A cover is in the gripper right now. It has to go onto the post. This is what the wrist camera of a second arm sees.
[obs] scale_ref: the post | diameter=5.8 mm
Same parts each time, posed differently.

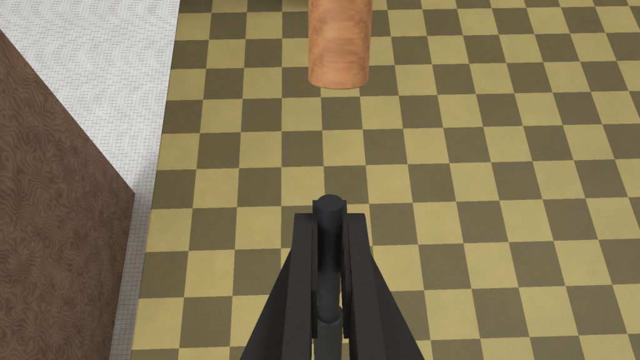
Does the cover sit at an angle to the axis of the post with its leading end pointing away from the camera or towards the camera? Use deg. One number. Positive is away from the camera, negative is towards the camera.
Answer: -9
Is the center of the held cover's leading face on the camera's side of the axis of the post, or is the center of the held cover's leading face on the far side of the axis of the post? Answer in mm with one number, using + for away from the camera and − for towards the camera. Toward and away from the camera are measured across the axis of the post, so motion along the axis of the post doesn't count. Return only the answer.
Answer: -1
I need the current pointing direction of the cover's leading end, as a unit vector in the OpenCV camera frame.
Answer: [-0.01, 0.88, 0.48]

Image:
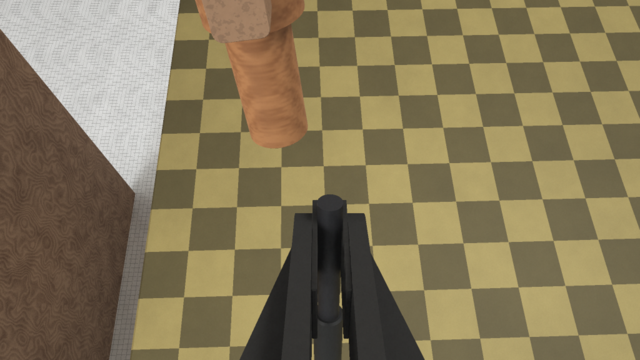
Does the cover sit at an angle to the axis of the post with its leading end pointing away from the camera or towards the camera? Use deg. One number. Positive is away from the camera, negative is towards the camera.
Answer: 7
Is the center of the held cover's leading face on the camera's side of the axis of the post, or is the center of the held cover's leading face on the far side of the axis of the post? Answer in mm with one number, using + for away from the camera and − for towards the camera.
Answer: -4
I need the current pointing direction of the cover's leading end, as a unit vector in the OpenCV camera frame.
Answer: [0.11, 0.71, 0.70]

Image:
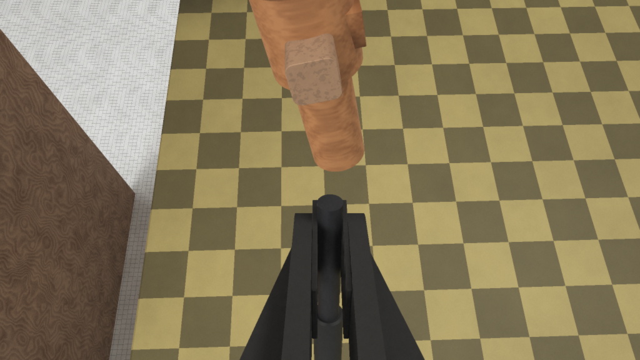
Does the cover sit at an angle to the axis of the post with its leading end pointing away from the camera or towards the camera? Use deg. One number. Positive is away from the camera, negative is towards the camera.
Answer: 13
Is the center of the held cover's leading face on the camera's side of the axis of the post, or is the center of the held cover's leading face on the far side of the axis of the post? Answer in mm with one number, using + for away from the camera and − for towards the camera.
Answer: 2
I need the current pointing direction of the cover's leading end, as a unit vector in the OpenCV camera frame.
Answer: [0.19, 0.64, 0.75]

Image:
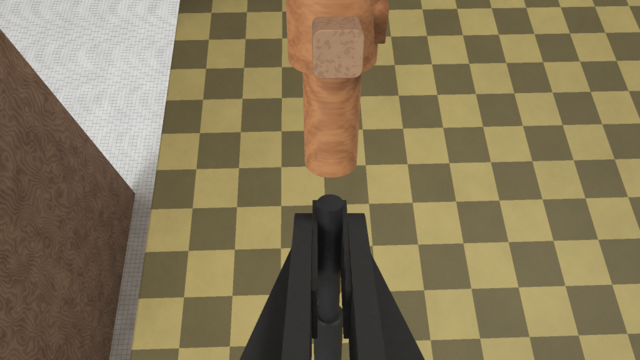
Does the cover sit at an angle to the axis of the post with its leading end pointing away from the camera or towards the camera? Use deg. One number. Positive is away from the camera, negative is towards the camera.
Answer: 0
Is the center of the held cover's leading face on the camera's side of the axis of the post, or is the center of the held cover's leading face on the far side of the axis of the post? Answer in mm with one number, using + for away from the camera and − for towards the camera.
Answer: 0
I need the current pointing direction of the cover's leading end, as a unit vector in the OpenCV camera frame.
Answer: [0.00, 0.80, 0.61]

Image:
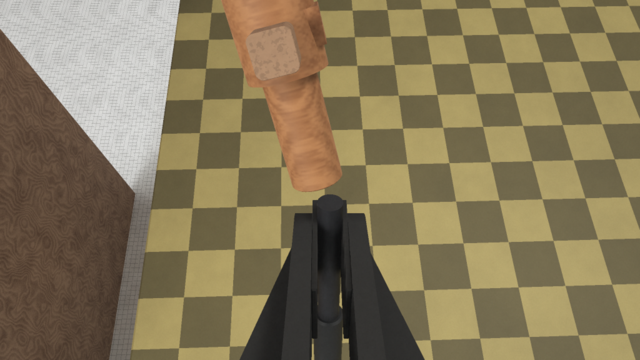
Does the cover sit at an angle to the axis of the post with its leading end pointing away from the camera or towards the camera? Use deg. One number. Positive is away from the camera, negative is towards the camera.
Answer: -12
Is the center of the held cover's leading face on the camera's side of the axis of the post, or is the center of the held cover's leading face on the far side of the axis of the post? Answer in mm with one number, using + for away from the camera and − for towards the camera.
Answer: -2
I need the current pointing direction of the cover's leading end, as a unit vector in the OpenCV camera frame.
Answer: [0.24, 0.88, 0.41]

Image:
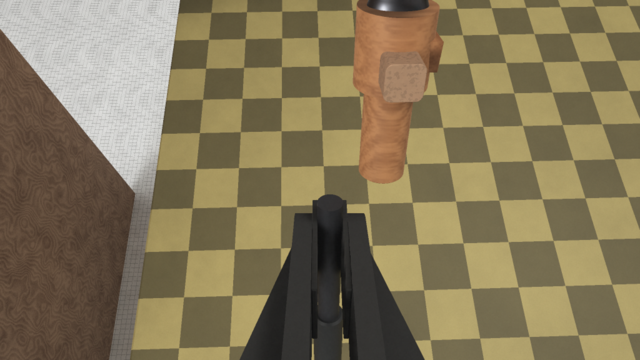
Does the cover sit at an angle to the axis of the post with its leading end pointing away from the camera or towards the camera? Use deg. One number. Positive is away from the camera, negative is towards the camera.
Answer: -1
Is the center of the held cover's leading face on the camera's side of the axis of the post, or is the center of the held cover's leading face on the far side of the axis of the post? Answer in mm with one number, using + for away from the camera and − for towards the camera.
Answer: 13
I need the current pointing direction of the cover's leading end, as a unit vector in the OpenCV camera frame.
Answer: [-0.01, 0.80, 0.60]

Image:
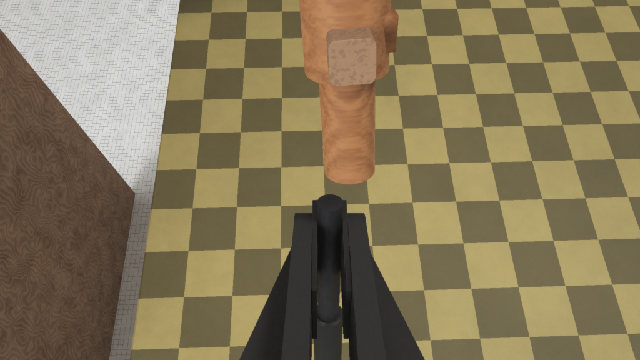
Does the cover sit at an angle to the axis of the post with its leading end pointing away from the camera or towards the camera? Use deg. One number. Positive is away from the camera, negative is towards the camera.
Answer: -3
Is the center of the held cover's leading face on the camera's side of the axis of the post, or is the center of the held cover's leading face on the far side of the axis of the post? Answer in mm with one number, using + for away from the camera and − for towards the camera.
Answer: 2
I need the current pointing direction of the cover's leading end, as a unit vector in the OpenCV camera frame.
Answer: [0.06, 0.82, 0.56]

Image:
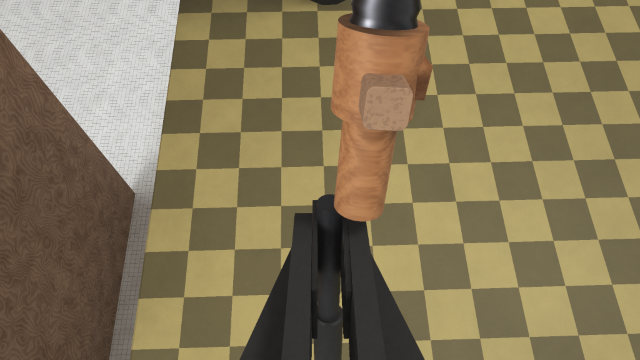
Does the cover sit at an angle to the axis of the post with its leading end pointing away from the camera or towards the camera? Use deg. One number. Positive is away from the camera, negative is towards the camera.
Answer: -5
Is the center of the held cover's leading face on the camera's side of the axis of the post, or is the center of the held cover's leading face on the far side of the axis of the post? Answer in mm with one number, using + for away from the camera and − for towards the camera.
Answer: -2
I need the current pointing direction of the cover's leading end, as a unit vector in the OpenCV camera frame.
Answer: [-0.07, 0.84, 0.54]
